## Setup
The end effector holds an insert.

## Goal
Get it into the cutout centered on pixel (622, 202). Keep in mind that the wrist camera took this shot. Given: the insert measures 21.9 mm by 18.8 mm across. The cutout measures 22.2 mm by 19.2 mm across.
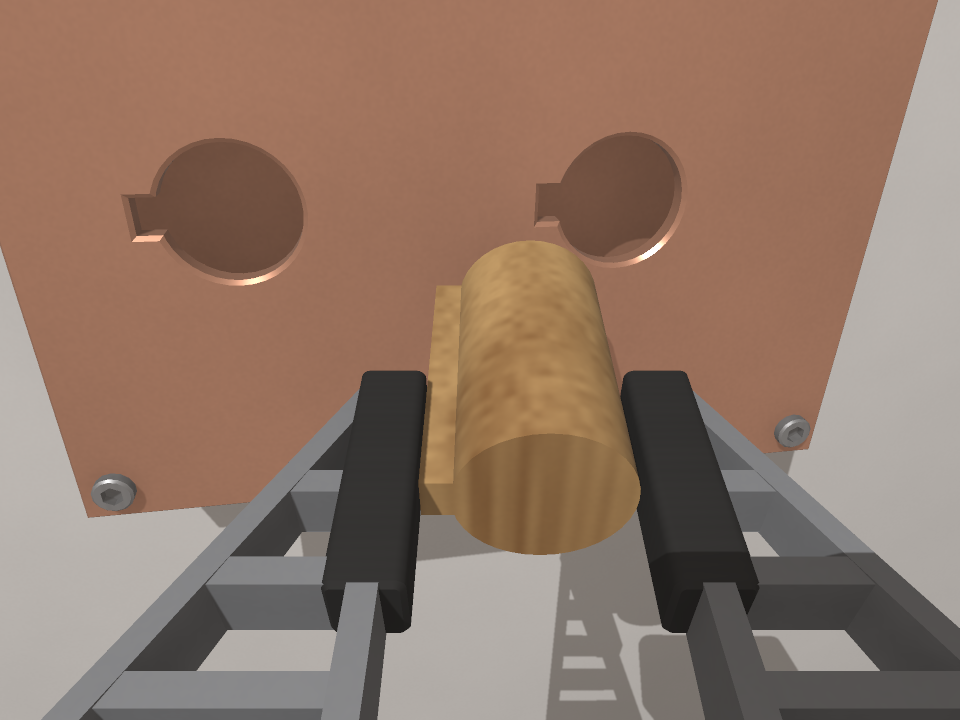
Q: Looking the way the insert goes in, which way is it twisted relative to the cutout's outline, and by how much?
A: Counterclockwise, 2°
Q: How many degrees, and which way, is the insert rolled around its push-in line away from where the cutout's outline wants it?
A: 2° counterclockwise.
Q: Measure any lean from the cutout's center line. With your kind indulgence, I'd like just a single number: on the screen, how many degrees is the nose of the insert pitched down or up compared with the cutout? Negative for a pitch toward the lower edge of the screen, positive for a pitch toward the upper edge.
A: +12°
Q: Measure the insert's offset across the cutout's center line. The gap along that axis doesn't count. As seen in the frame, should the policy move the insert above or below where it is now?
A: Above
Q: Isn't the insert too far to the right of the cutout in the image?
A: No
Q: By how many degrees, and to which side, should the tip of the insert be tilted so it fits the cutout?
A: 10° to the left
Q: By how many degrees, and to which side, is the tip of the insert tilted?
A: 10° to the right
